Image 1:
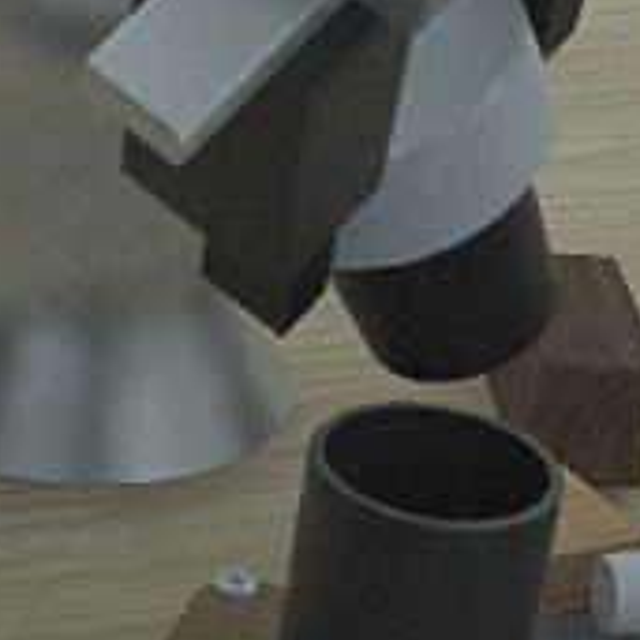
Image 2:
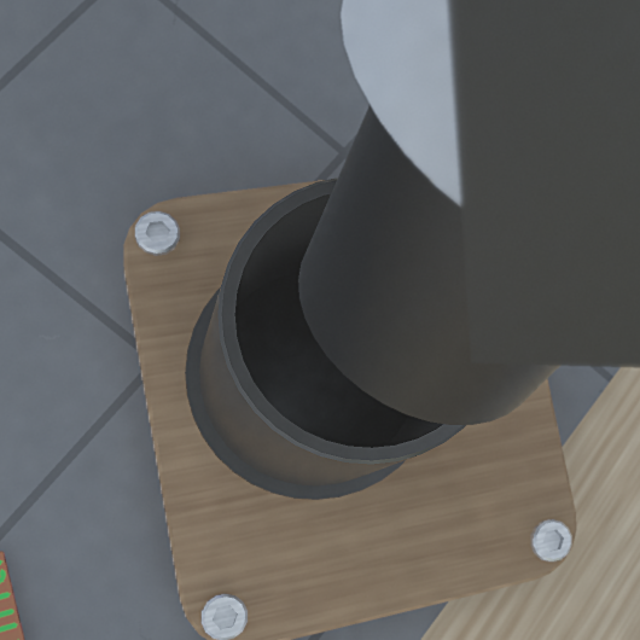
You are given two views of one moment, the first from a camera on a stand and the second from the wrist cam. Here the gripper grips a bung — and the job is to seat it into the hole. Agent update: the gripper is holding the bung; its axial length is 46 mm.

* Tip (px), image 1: (460, 306)
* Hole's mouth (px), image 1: (437, 462)
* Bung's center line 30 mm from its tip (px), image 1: (396, 148)
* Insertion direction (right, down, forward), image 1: [-0.14, 0.89, 0.43]
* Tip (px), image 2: (424, 314)
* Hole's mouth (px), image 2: (369, 316)
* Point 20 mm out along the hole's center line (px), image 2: (403, 280)
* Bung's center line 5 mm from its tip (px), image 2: (445, 284)
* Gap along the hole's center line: 21.3 mm
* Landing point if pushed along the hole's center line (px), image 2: (385, 348)
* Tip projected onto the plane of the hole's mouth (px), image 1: (435, 447)

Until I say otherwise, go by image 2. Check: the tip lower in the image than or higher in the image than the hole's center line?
Lower

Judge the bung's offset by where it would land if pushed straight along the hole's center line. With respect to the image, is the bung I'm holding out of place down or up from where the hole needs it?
down

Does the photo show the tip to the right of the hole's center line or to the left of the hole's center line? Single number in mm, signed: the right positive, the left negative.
2.0

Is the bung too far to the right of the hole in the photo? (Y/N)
Y

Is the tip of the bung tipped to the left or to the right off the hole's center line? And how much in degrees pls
Left, 13 deg

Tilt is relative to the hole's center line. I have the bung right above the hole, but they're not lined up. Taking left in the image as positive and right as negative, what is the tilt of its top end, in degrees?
-13°

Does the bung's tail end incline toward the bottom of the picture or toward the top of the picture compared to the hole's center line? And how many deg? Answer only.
Up, 28 deg

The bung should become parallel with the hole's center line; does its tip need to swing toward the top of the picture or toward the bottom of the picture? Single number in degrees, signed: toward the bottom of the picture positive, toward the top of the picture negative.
-28
